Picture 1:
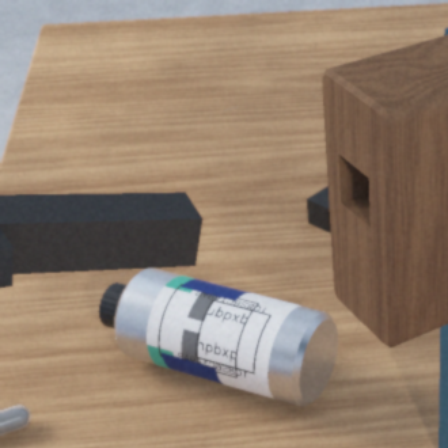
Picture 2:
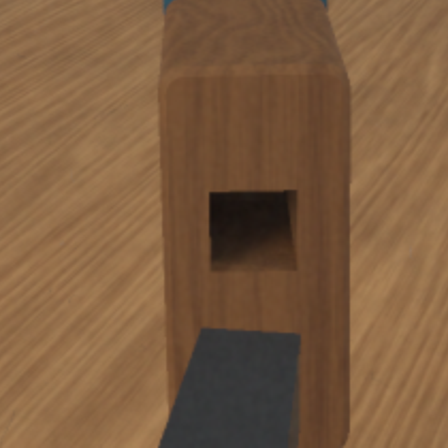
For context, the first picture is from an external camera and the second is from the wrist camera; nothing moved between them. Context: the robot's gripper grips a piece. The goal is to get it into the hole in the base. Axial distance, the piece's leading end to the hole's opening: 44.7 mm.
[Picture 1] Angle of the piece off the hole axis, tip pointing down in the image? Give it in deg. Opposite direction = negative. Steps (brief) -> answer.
Tip at [190, 229]
30 mm back along its center line: [64, 232]
If it were straight, that would be at [70, 269]
The difference has a component of 36.5 px up in the image
At about 4.42 px/mm, that's 36.5 / 4.42 = 8.3 mm
Its back end leans asin(8.3 / 30) = 16° that way, so its tip points down in the image
Final answer: 16
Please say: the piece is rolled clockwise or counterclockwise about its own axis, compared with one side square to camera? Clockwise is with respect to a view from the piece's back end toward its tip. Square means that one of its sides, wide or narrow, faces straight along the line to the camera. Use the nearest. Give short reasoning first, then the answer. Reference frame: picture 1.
Across its tip, its midline runs from [187, 252] to [194, 205]
Square to the camera, that would run from [191, 256] to [189, 201]
So it's rolled about 30° clockwise
Final answer: clockwise
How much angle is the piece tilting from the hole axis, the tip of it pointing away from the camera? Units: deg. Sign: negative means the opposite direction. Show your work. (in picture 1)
If it were straight, the piece would be seen about 73° from end-on
It's seen about 71° from end-on
Its back end leans 73 - 71 = 2° closer to the camera, so its tip points farther from the camera
Final answer: 2
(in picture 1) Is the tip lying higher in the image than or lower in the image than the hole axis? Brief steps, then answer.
Tip at [190, 229], hole at [354, 190]
Gap along the axis ≈ 44.7 mm
Pushed straight in, it lands at [349, 176]
Its miss has a component of 15.7 px up in the image
Scale that way ≈ 3.89 px/mm
Offset = 15.7 / 3.89 = 4.0 mm
Final answer: higher
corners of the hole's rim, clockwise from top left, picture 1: [338, 153], [368, 178], [370, 227], [341, 202]
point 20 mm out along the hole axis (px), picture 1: [286, 213]
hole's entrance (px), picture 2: [253, 231]
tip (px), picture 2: [250, 381]
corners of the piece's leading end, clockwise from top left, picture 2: [201, 327], [300, 333], [299, 435], [199, 428]
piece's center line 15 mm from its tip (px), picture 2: [239, 428]
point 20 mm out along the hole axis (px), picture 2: [259, 297]
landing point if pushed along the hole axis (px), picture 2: [238, 214]
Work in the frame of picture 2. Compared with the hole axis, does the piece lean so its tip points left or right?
right
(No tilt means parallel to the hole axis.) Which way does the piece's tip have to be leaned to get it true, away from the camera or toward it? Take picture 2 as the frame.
Toward
